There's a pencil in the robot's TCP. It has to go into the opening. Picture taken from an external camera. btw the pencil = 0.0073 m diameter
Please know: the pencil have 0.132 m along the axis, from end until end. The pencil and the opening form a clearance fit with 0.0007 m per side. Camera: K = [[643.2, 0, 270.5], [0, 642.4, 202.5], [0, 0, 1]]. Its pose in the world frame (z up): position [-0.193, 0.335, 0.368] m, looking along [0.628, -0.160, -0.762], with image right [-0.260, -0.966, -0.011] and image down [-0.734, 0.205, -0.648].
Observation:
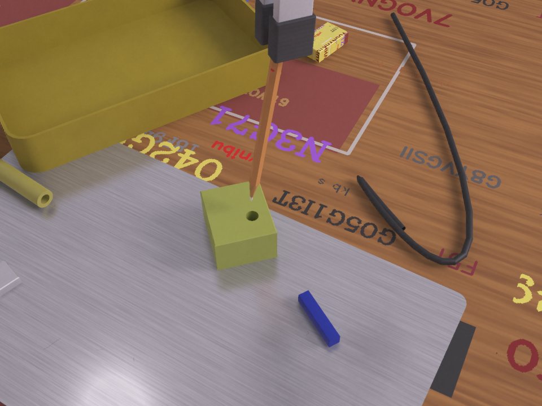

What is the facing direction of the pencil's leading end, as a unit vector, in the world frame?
[-0.04, 0.18, -0.98]

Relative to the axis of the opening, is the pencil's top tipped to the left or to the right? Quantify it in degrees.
Right, 9.6°

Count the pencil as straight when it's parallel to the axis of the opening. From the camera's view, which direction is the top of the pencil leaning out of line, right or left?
Right

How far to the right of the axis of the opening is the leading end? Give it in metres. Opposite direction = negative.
-0.0004

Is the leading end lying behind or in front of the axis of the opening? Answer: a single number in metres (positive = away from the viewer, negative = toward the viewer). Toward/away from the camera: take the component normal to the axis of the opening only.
0.0059

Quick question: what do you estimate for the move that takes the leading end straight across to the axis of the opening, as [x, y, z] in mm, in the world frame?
[-5.9, 0.8, 0.0]
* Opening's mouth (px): [252, 215]
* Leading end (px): [250, 201]
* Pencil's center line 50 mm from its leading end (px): [261, 144]
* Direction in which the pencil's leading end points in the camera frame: [-0.15, 0.71, 0.69]
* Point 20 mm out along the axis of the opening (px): [251, 196]
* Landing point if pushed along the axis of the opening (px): [251, 209]
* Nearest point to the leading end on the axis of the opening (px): [251, 207]
